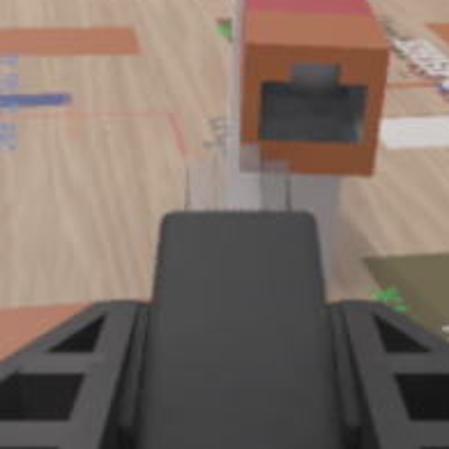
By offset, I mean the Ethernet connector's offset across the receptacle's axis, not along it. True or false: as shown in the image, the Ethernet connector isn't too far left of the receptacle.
False
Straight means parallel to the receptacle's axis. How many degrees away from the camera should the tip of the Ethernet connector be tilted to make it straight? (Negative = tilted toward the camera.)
8°
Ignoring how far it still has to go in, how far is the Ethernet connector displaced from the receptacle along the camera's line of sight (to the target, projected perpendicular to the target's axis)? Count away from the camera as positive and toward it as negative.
+7.1 mm
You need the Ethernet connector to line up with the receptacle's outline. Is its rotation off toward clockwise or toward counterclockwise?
It's off toward counterclockwise.
